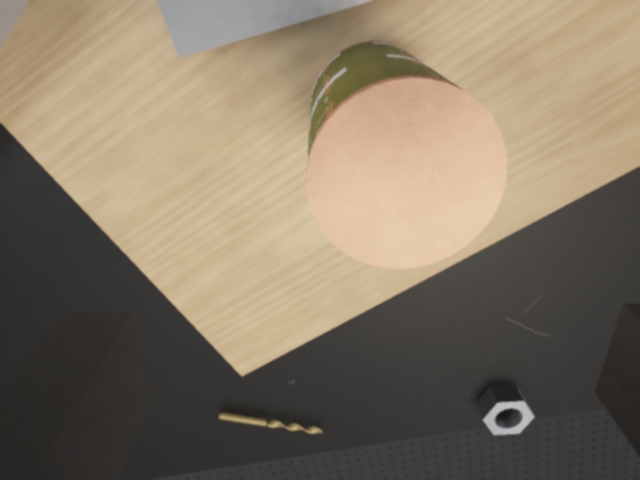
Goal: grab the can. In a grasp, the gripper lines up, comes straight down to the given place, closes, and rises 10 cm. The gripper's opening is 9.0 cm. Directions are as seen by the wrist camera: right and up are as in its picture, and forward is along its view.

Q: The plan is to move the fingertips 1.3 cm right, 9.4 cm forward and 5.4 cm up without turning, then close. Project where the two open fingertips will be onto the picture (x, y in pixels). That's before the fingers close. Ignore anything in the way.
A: [263, 157] and [496, 153]

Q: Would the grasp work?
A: Yes.

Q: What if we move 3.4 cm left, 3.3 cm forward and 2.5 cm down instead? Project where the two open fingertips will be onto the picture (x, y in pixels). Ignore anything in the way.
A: [59, 422] and [403, 417]

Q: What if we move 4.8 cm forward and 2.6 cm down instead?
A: [202, 406] and [509, 401]
